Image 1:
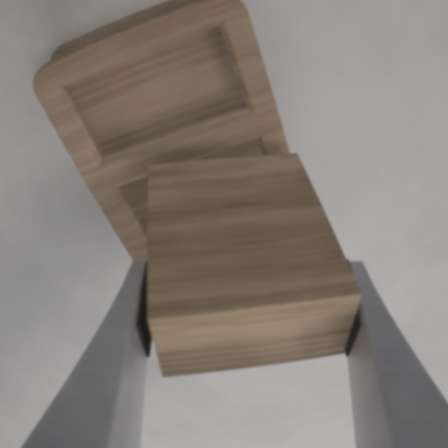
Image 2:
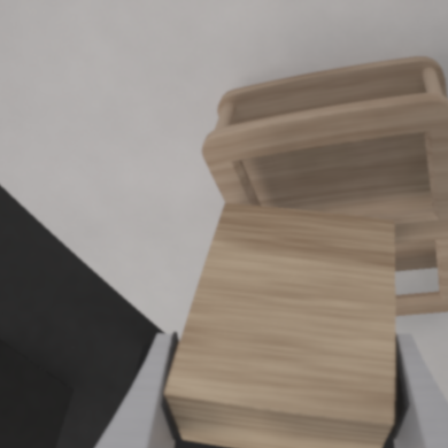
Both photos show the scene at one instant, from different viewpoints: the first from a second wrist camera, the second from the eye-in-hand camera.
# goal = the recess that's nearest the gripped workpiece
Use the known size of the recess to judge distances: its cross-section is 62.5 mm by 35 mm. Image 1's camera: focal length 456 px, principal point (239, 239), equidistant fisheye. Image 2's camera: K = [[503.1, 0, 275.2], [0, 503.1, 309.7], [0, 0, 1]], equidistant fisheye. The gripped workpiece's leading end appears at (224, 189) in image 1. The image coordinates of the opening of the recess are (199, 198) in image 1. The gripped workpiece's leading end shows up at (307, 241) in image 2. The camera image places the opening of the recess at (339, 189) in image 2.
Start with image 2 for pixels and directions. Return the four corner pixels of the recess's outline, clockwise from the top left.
(238, 164), (424, 136), (433, 216), (269, 235)
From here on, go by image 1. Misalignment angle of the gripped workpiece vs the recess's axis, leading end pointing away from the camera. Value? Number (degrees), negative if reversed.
-2
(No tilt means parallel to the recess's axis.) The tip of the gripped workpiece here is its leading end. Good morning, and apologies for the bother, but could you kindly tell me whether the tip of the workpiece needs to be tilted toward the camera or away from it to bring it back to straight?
Away
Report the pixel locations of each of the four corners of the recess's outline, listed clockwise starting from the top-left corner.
(116, 189), (258, 141), (279, 206), (149, 247)
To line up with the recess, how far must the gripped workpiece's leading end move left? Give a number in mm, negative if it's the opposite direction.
11
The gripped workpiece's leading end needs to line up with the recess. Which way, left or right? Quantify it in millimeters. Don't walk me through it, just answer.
Left, 11 mm
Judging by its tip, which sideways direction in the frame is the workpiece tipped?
Left
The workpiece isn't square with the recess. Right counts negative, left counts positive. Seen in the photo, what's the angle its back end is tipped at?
-2°
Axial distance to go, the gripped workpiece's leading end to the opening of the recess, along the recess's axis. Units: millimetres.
14 mm
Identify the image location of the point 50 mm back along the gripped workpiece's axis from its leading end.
(244, 283)
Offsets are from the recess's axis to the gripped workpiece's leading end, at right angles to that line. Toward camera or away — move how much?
12 mm away from the camera.
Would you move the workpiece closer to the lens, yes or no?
No
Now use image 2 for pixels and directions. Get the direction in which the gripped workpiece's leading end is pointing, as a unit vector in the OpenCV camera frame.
[0.15, -0.78, 0.60]
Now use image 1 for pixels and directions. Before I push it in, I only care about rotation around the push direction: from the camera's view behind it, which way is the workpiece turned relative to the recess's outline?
Clockwise
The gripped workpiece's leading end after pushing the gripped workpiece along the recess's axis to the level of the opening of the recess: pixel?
(221, 170)
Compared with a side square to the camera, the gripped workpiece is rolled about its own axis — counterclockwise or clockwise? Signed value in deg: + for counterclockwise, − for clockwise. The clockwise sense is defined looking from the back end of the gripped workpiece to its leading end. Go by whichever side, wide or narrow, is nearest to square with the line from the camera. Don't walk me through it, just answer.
-8
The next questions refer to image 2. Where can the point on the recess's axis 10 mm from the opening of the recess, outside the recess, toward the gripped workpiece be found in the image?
(339, 209)
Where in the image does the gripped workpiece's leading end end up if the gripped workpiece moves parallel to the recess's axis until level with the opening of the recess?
(309, 213)
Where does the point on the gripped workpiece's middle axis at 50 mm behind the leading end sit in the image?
(287, 364)
